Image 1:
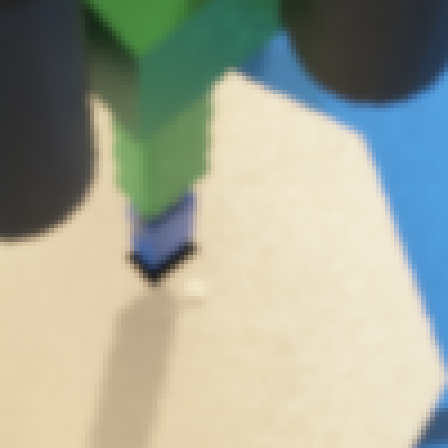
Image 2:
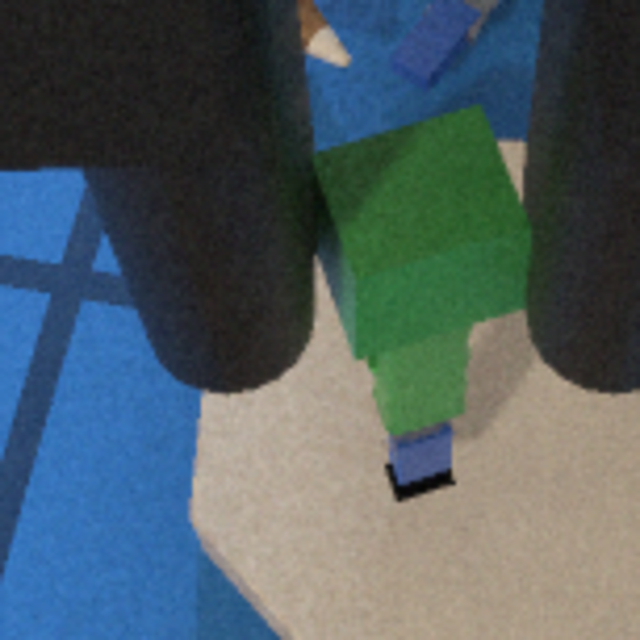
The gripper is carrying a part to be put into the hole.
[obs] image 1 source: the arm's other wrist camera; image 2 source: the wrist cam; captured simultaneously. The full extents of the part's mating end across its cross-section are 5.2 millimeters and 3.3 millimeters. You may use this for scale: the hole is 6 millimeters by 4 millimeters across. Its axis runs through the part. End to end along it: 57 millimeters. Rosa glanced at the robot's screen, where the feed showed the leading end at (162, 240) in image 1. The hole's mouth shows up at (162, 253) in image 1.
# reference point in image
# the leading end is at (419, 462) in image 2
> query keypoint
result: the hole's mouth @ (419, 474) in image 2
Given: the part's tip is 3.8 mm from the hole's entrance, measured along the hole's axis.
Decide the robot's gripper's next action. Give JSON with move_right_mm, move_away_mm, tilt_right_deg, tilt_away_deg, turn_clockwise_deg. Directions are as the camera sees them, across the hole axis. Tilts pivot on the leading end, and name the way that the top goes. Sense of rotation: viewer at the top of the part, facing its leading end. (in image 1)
{"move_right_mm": 0.0, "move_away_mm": 0.0, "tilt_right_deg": 0, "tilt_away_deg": 0, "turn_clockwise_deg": 0}

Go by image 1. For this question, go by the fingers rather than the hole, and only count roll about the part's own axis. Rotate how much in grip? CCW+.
-18.7°

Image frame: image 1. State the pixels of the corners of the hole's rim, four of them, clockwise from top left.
(125, 256), (172, 219), (199, 249), (152, 287)

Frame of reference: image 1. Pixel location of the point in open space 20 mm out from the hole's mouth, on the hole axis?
(162, 179)

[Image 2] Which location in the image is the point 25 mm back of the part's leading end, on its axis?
(419, 368)

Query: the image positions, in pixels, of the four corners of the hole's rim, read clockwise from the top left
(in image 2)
(384, 464), (441, 446), (455, 483), (397, 501)

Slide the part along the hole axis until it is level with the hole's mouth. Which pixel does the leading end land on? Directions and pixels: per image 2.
(419, 474)

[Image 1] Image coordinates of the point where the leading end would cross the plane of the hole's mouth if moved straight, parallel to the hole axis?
(162, 252)
